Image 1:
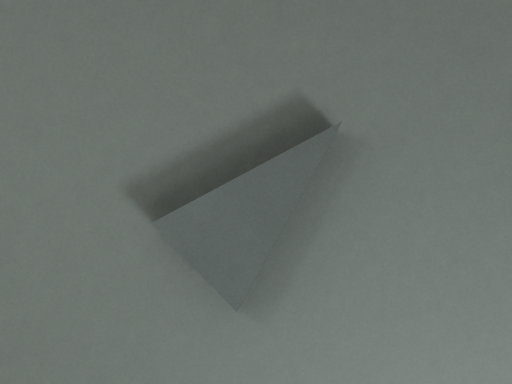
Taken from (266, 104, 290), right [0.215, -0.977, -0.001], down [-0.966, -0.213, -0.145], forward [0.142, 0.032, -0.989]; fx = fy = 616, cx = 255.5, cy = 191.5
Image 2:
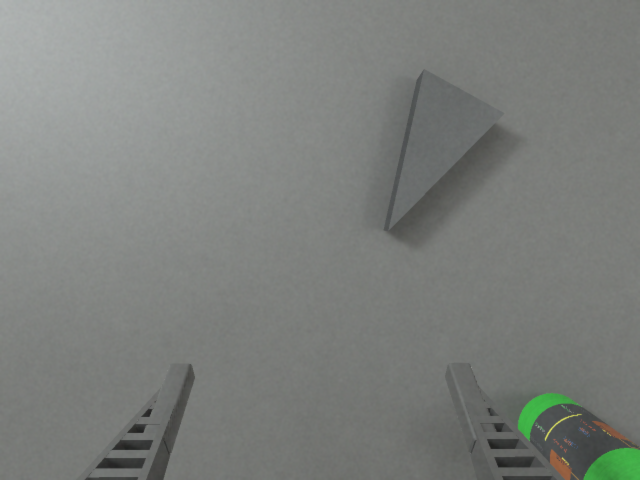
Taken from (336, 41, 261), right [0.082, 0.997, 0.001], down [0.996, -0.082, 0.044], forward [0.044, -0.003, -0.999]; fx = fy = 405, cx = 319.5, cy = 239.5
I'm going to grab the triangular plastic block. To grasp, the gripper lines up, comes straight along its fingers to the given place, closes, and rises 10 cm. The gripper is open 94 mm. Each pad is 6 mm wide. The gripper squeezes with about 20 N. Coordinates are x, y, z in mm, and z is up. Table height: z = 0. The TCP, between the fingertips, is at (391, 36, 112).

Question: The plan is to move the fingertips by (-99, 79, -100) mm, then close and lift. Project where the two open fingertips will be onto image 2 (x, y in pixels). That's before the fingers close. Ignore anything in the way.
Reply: (358, 140) and (512, 140)

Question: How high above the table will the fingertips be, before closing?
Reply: 12 mm

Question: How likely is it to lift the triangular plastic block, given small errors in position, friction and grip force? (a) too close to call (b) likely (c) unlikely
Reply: b

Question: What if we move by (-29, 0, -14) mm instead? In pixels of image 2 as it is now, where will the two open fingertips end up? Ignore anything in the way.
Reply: (197, 288) and (430, 288)

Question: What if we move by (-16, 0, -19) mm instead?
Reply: (204, 315) and (429, 315)
